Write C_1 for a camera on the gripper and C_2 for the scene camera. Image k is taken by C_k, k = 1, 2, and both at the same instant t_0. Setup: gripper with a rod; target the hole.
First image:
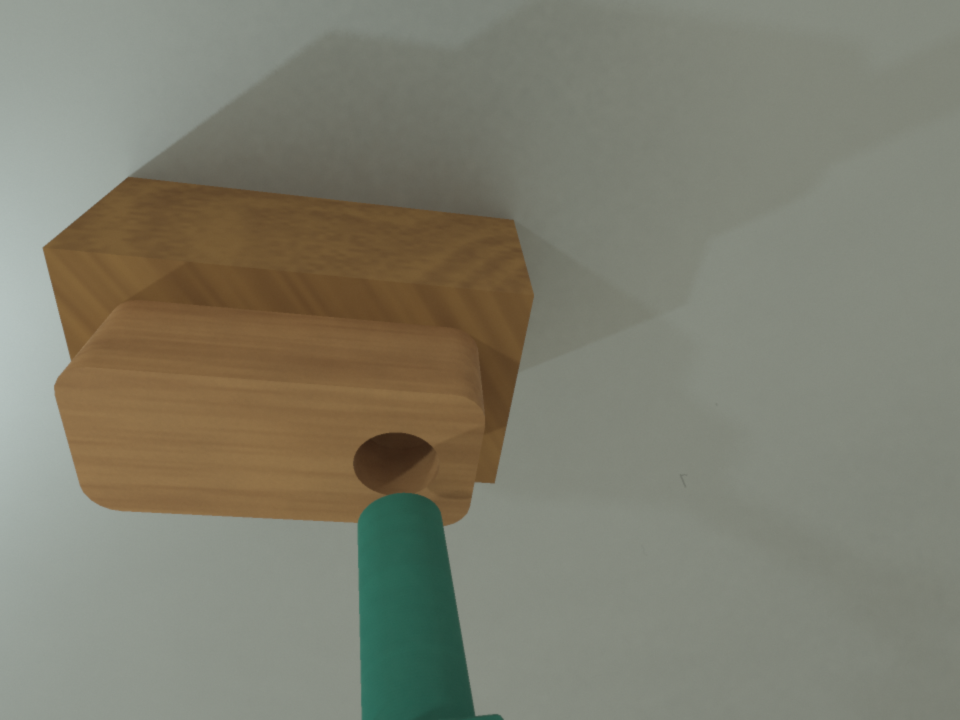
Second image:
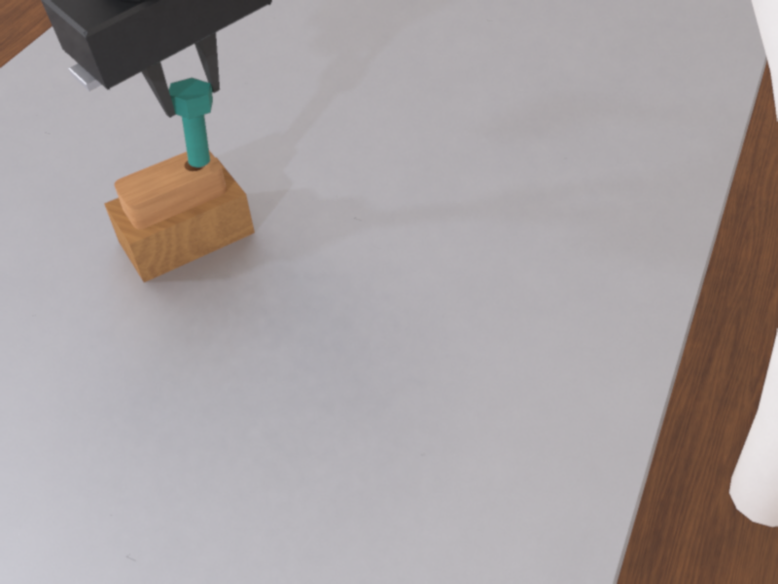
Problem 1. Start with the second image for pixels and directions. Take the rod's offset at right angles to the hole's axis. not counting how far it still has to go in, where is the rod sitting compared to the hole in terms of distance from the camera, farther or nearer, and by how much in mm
nearer, 7.0 mm

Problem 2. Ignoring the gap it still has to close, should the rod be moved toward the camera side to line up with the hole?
No

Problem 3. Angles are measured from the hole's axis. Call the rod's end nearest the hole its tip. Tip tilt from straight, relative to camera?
4° toward the camera.

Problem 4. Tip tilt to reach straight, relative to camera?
4° away from the camera.

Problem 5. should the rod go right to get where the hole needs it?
no
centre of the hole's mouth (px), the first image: (396, 465)
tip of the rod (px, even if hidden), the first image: (399, 520)
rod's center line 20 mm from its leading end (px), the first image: (408, 610)
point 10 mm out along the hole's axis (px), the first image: (393, 504)
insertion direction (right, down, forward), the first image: [-0.06, -0.56, 0.83]
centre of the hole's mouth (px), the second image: (195, 164)
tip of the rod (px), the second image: (199, 161)
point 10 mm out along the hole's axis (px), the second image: (192, 153)
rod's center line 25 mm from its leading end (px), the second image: (195, 132)
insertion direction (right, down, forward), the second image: [0.05, 0.67, 0.74]
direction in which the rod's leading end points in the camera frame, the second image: [-0.03, 0.73, 0.68]
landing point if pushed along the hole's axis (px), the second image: (201, 168)
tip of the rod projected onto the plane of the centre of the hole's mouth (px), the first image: (401, 493)
